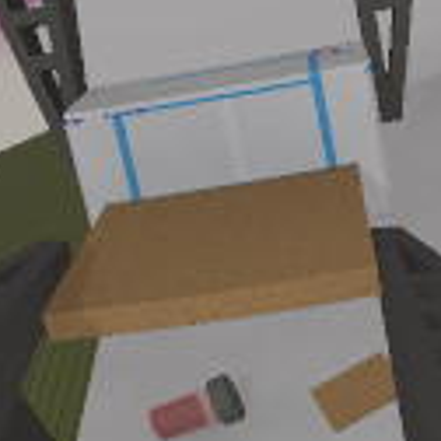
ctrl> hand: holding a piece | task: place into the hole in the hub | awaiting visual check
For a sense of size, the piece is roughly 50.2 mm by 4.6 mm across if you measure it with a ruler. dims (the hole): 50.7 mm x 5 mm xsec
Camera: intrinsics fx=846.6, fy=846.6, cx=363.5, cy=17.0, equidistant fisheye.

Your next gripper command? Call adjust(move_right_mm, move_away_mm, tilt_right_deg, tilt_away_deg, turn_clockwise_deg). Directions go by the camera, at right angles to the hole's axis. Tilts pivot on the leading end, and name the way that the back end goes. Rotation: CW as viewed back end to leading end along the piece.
adjust(-0.1, -0.2, 0, 0, 0)

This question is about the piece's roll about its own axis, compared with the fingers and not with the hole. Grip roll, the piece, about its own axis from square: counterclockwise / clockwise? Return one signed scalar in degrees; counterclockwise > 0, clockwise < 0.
7.4

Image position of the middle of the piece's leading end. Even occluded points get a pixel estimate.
(230, 198)

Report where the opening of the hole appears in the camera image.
(230, 196)

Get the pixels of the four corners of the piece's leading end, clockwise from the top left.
(104, 206), (356, 164), (360, 186), (110, 227)

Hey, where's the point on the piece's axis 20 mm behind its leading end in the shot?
(221, 239)

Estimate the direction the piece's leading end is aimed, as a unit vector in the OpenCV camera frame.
[-0.07, -0.15, 0.99]

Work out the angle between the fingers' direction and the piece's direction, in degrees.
0.1

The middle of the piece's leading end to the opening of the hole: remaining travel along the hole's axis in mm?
0 mm

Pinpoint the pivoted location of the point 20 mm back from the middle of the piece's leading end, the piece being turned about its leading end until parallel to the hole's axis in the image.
(221, 239)

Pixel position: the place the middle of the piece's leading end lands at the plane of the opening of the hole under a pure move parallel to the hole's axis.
(230, 197)
